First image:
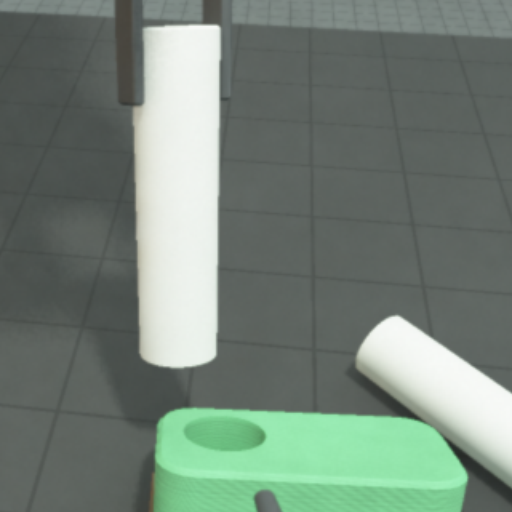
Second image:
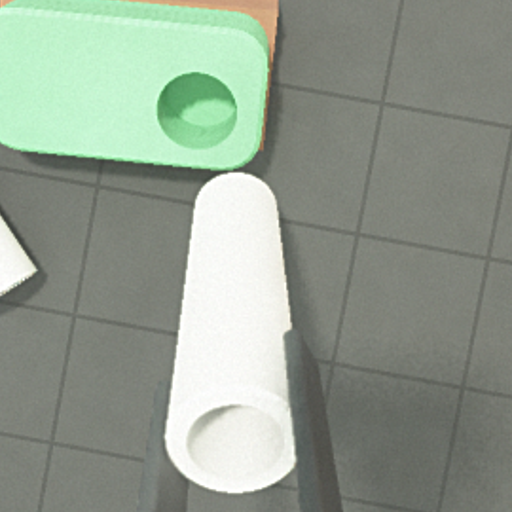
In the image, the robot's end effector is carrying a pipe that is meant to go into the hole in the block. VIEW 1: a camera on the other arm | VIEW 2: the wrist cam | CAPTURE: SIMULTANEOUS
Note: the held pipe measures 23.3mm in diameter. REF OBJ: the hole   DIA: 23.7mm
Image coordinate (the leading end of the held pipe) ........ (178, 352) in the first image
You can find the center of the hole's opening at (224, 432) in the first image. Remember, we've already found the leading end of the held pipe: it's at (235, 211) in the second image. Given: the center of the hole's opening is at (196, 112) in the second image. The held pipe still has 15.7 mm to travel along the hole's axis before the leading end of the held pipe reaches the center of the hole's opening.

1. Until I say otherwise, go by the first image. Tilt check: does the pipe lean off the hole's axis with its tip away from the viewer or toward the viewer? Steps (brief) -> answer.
If it were straight, the pipe would be seen about 71° from end-on
It's seen about 69° from end-on
Its back end leans 71 - 69 = 2° toward the viewer, so its tip points away from the viewer
=> Away
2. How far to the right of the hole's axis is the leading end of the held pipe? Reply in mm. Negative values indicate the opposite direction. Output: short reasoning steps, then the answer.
Tip at (178, 352), hole at (224, 432)
Gap along the axis ≈ 15.7 mm
Pushed straight in, it lands at (176, 399)
Its miss has a component of 50.3 px to the left
Scale that way ≈ 3.33 px/mm
Offset = 50.3 / 3.33 = 15.1 mm
=> -15.1
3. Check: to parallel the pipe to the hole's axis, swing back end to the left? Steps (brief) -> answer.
Tip at (178, 352)
50 mm back along its center line: (176, 188)
If it were straight, that would be at (185, 187)
The difference has a component of 8.6 px to the left
At about 3.52 px/mm, that's 8.6 / 3.52 = 2.4 mm
Its back end leans asin(2.4 / 50) = 3° that way, so its tip points to the right
=> No
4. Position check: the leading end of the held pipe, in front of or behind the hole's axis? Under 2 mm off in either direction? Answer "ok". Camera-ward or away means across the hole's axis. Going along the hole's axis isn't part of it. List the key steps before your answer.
The first image: tip at (178, 352), hole at (224, 432)
The second image: tip at (235, 211), hole at (196, 112)
Let g be the gap along the axis, d the offset away from the first image's camera, and s the offset to the right in the first image
s ≈ -15.1 mm
In the first image it looks 23.4 mm out along the axis: 0.91 g + 0.42 d + 0.02 s = 23.4
In the second image it looks 23.2 mm out along the axis: 0.34 g + 0.92 d + 0.18 s = 23.2
Solving: g = 15.7 mm, d = 22.4 mm
=> Behind
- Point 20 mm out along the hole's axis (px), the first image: (229, 367)
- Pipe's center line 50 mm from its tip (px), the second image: (235, 307)
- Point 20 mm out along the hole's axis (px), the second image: (189, 136)
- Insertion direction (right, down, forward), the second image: [0.05, -0.43, 0.90]
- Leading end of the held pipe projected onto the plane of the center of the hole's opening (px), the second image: (238, 188)
